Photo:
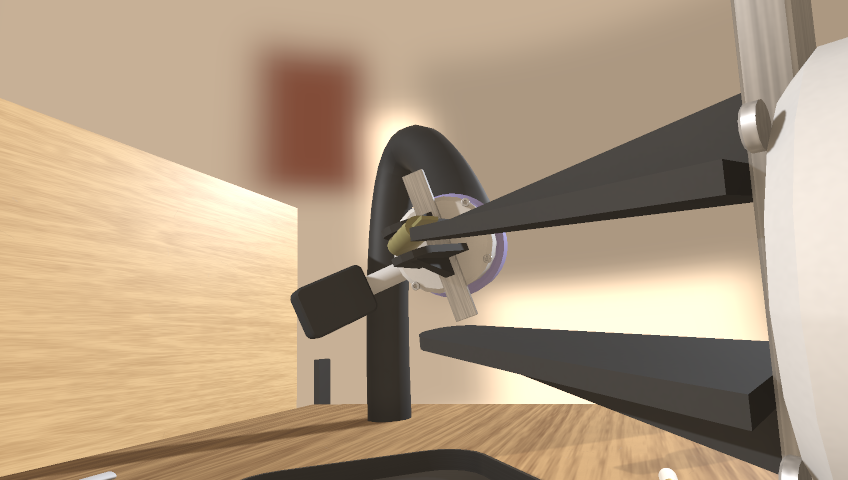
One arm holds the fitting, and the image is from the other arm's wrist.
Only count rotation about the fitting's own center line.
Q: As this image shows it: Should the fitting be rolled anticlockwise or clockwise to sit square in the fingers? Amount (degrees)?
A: anticlockwise, 18.3°
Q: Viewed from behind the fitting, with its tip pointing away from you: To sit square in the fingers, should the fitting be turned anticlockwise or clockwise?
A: clockwise
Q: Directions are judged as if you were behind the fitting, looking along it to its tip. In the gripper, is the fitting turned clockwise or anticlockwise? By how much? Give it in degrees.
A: anticlockwise, 18.3°
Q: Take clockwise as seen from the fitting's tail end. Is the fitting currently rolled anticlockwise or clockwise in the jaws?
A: anticlockwise
